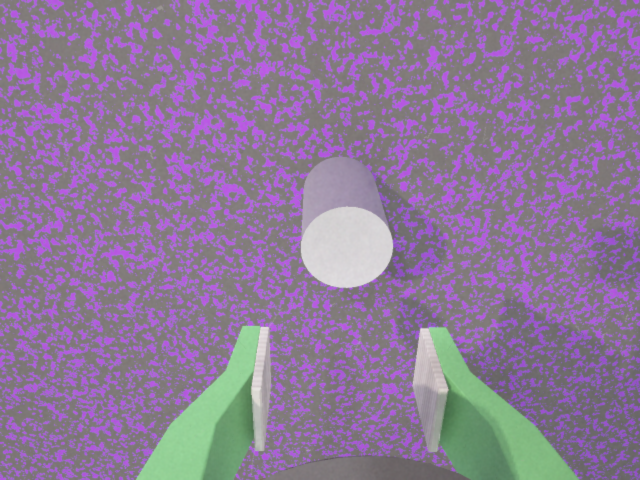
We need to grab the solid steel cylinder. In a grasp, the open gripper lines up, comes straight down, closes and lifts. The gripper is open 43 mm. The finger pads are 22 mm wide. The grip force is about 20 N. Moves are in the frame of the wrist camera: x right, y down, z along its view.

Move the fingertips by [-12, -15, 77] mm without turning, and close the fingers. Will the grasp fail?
Yes.

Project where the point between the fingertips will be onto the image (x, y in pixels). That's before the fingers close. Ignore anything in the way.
[308, 284]

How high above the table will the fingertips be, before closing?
24 mm

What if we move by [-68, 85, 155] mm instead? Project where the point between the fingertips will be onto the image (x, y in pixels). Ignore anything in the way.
[218, 439]

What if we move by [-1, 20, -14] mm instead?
[341, 444]
